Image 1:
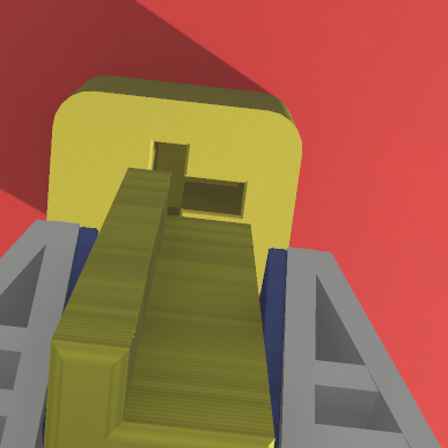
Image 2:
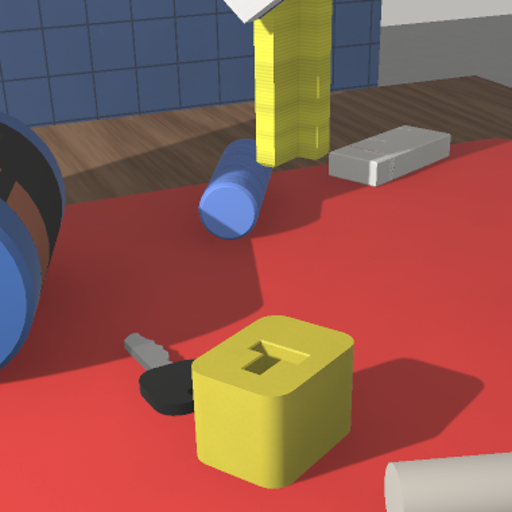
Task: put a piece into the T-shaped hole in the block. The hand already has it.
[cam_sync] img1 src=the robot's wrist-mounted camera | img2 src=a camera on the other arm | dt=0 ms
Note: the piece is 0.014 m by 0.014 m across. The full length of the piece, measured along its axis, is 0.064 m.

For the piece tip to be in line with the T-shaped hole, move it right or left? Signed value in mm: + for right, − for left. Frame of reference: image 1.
0.1

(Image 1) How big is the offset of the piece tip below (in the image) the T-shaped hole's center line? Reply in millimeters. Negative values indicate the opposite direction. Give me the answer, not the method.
-4.6

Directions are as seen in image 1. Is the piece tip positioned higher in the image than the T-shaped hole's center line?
yes

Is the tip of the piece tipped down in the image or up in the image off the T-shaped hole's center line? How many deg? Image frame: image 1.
0°
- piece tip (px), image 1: (185, 235)
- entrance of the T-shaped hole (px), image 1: (195, 194)
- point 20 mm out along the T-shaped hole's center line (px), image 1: (192, 221)
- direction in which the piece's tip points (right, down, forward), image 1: [0.04, -0.36, 0.93]
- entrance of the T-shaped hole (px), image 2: (268, 359)
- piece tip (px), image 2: (284, 159)
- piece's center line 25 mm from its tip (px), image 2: (283, 36)
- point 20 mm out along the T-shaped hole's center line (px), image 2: (267, 284)
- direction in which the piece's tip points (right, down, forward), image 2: [0.02, 0.86, 0.52]
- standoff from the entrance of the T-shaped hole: 50.0 mm
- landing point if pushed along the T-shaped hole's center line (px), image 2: (285, 363)
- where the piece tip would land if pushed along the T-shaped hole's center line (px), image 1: (194, 163)
